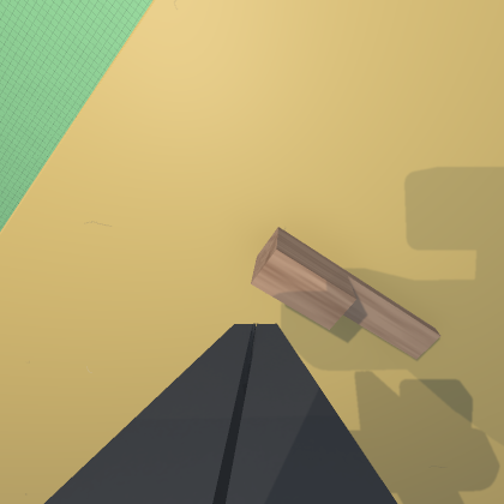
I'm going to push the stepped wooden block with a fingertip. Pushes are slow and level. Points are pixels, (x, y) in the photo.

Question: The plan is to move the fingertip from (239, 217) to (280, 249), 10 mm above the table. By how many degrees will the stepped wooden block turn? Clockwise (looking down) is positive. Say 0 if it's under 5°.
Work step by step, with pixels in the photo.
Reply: In the photo, it goes mostly right.
The center of mass is at (326, 288). Projected to the push's height, it's at (325, 284).
The push's line passes through the center of mass.
Pushing right, through the center of mass, slides it with almost no turn.
Answer: 0
